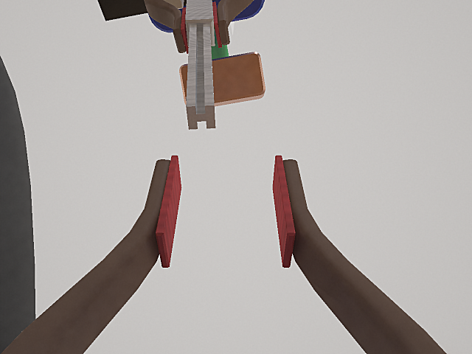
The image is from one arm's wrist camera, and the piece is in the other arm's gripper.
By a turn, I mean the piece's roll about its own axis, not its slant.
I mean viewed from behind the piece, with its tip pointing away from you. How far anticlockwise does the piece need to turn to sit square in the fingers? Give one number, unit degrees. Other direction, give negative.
-8

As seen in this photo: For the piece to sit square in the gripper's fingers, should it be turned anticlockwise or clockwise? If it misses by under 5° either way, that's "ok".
anticlockwise

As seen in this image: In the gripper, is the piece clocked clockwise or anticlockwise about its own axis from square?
clockwise
